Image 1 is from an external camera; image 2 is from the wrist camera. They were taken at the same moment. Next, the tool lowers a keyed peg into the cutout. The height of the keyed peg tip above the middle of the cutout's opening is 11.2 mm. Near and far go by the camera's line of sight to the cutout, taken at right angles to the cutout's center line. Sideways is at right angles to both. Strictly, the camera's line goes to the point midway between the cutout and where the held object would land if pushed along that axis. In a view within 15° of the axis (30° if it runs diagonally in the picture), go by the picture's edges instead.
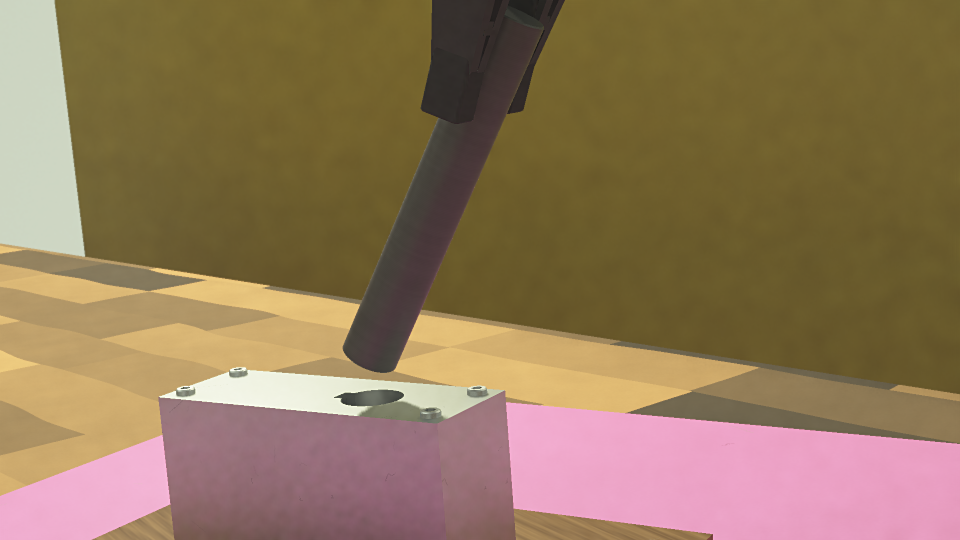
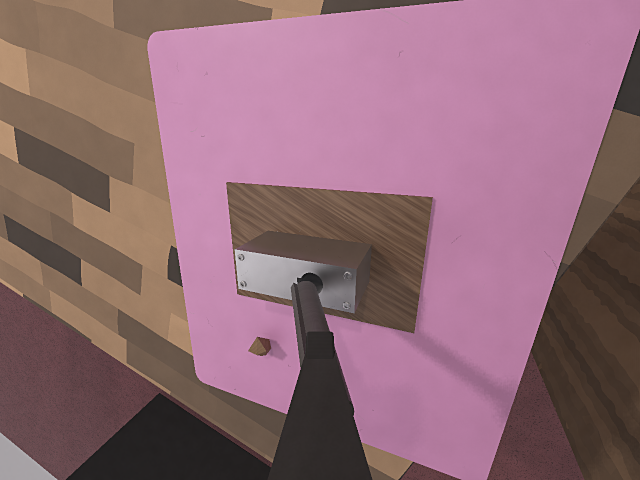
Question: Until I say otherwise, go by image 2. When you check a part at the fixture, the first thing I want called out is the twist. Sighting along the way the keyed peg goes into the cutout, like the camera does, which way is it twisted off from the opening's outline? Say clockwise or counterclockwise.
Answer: clockwise
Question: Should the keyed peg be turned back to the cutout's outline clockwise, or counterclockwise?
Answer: counterclockwise
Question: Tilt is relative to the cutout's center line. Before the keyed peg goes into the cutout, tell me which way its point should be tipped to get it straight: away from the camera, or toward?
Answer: Toward
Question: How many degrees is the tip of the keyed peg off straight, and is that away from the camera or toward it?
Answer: 21°, away from the camera
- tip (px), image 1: (368, 357)
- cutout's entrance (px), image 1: (372, 397)
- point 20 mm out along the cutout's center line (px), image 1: (365, 325)
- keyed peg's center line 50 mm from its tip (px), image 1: (438, 195)
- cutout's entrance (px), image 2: (311, 283)
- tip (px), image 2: (305, 291)
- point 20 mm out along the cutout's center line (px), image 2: (299, 297)
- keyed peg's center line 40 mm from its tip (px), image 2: (312, 322)
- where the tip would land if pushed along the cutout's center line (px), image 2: (311, 283)
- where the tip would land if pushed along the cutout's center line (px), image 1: (372, 397)
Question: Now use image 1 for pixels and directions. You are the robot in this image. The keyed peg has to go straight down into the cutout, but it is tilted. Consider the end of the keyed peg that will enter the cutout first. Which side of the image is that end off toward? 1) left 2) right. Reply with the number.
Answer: 1
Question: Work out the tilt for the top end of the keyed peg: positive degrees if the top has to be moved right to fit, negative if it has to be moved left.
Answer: -25°
